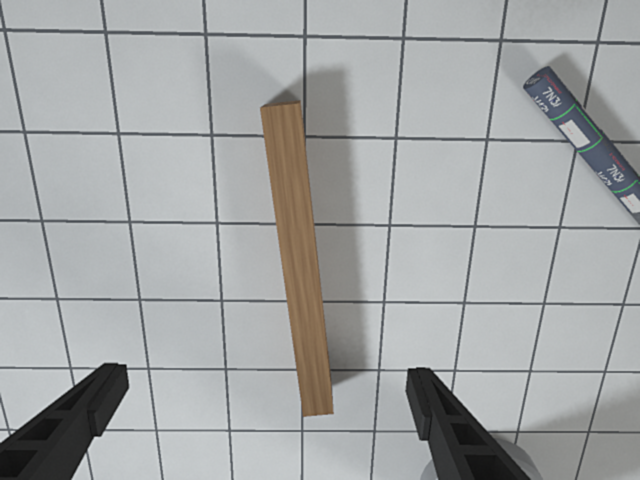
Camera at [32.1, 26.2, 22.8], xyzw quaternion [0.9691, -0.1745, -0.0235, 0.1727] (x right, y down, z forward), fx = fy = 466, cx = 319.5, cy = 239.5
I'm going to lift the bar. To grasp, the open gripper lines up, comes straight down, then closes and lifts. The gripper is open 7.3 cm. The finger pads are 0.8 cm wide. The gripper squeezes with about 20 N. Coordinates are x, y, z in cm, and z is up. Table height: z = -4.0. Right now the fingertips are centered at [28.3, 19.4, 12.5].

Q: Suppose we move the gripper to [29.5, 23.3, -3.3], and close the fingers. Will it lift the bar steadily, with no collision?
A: Yes

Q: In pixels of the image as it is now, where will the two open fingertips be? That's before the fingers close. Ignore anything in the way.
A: [221, 138] and [353, 141]

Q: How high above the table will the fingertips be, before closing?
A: 0.7 cm

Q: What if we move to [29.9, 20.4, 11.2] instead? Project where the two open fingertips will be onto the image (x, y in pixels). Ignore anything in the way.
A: [180, 302] and [440, 307]

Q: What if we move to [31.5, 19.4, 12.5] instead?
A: [238, 338] and [521, 342]

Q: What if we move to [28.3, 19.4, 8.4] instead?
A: [173, 301] and [383, 304]
